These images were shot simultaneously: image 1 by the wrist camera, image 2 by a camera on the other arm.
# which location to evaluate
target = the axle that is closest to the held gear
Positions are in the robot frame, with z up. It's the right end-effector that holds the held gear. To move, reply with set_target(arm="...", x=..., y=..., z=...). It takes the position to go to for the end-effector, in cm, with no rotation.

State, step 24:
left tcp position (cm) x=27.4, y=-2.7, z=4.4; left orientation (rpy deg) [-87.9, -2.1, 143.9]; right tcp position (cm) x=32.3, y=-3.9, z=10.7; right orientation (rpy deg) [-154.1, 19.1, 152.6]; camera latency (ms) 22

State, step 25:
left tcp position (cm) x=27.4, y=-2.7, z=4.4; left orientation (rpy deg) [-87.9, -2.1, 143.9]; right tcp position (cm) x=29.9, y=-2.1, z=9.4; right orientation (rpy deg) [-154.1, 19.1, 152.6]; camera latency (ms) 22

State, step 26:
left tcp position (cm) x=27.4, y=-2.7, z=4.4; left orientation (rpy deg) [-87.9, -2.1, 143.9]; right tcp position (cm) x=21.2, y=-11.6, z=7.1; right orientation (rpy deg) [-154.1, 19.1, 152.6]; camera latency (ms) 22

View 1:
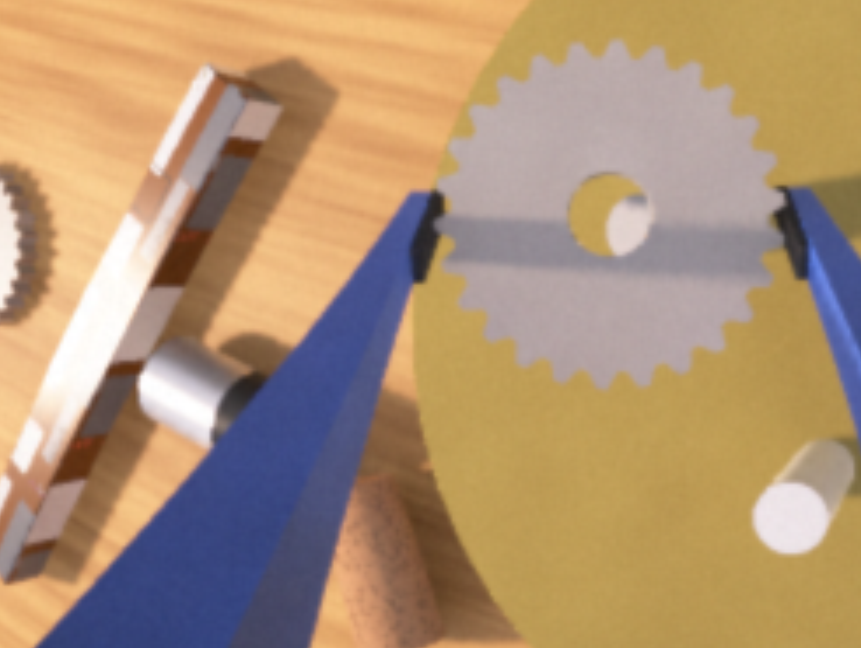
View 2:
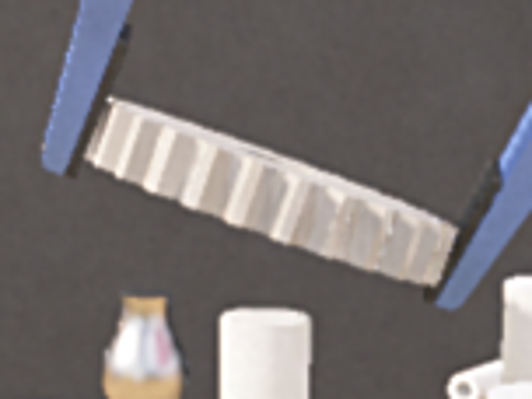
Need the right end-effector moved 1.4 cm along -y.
set_target(arm="right", x=21.2, y=-13.0, z=7.1)
